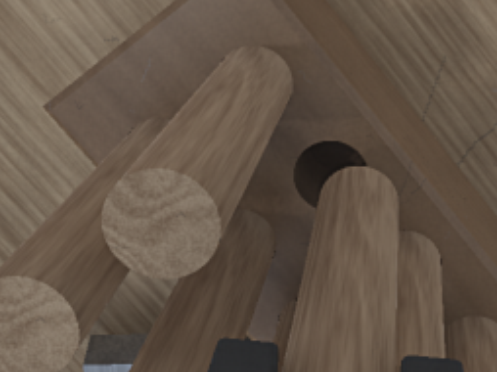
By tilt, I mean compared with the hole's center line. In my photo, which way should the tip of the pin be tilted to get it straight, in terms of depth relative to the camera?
Away from the camera
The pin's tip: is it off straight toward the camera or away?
Toward, by 2°.
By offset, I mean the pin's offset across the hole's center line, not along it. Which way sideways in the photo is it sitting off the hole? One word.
right
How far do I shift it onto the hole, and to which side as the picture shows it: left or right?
6 mm to the left
